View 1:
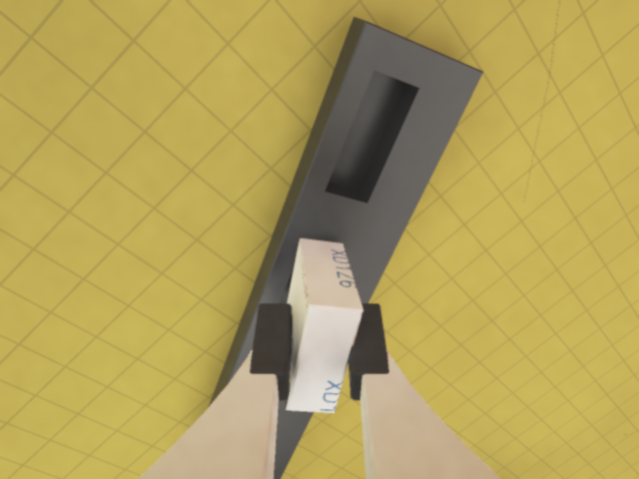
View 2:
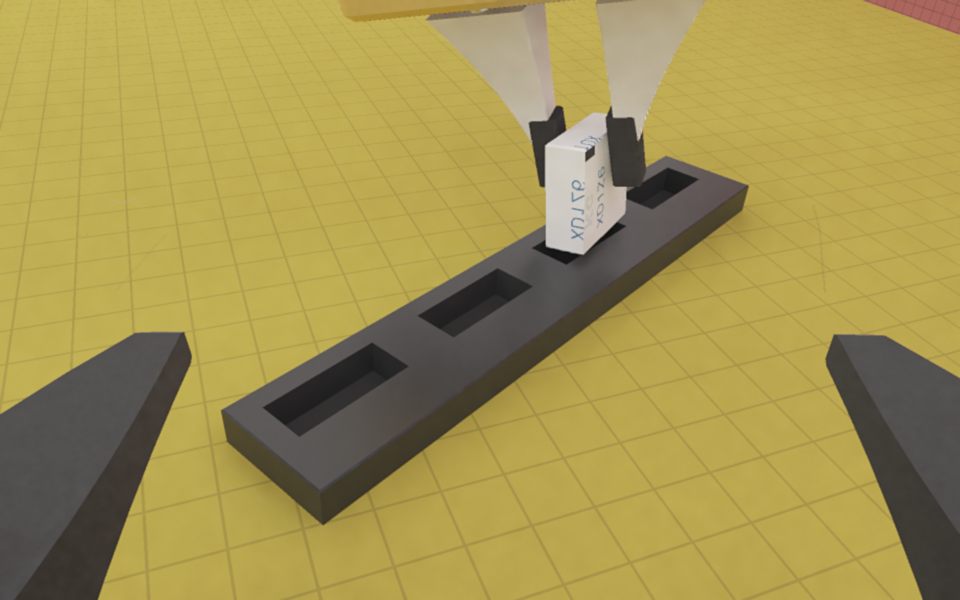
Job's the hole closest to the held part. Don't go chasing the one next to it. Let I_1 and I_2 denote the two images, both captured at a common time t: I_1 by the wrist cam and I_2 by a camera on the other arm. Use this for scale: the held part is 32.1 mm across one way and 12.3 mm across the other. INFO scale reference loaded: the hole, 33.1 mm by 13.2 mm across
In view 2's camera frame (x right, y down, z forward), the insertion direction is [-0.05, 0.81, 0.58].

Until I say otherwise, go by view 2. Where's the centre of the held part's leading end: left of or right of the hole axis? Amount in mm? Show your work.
Leading end at (587, 230), hole at (580, 236)
Gap along the axis ≈ 1.1 mm
Pushed straight in, it lands at (586, 233)
Its miss has a component of 5.7 px right
Scale that way ≈ 3.2 px/mm
Offset = 5.7 / 3.2 = 1.8 mm
=> right, 1.8 mm
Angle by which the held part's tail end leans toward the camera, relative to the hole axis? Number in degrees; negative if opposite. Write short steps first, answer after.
If it were straight, the held part would be seen about 61° from end-on
It's seen about 64° from end-on
Its tail end leans 64 - 61 = 3° away from the camera, so its leading end points toward the camera
=> -3
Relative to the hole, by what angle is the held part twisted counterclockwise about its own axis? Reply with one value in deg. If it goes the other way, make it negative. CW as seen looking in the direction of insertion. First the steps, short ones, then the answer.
Across its leading end, its midline runs from (571, 227) to (603, 234)
Matched to the hole, that would run from (572, 226) to (601, 235)
So it's rolled about 10° counterclockwise
=> 10
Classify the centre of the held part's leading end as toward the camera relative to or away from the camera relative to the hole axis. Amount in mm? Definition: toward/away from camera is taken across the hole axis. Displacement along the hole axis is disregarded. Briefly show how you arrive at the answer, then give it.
View 2: leading end at (587, 230), hole at (580, 236)
View 1: leading end at (310, 287), hole at (305, 292)
Let g be the gap along the axis, d the offset away from view 2's camera, and s the offset to the right in view 2
s ≈ 1.8 mm
In view 2 it looks 2.1 mm out along the axis: 0.87 g + 0.5 d = 2.1
In view 1 it looks -1.0 mm out along the axis: 0.61 g - 0.79 d + 0.06 s = -1.0
Solving: g = 1.1 mm, d = 2.3 mm
=> away, 2.3 mm
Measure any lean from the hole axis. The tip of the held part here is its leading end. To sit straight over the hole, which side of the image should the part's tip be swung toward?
Left
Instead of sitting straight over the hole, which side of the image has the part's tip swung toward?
Right
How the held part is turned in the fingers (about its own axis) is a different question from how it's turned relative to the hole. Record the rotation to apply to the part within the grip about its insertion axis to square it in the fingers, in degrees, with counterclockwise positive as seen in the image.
+11°
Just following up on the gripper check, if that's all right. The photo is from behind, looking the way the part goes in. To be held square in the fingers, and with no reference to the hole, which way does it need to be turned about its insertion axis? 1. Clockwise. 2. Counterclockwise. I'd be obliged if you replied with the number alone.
2
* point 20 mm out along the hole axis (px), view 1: (320, 336)
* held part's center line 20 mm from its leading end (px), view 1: (317, 329)
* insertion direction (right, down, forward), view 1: [-0.22, -0.49, 0.84]
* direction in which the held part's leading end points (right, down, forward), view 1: [-0.10, -0.46, 0.88]
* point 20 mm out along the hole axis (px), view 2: (588, 179)
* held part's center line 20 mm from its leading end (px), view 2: (588, 170)
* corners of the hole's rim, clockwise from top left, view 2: (531, 248), (592, 211), (626, 226), (566, 264)
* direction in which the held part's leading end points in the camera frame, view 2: [0.05, 0.86, 0.51]
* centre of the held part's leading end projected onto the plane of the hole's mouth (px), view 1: (310, 285)
